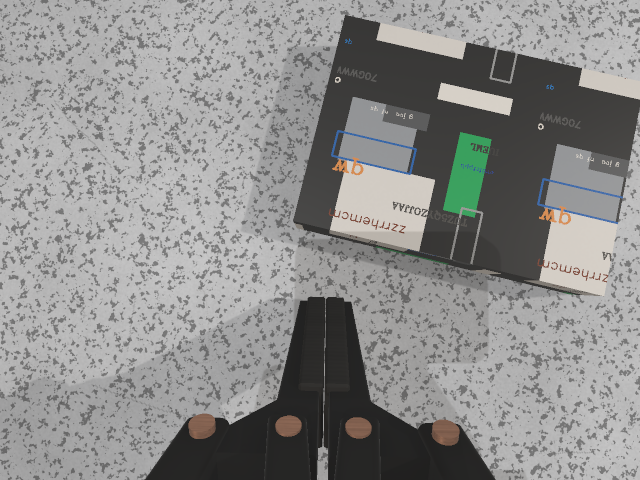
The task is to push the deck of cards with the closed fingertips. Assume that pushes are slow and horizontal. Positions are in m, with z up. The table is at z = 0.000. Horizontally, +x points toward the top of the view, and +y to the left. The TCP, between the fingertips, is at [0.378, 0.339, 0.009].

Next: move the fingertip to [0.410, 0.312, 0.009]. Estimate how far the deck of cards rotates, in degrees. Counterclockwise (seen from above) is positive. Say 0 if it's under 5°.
0

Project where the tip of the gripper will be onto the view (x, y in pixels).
[418, 213]

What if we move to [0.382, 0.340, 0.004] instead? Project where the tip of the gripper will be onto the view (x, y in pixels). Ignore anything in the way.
[324, 309]

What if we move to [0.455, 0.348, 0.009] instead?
[297, 69]
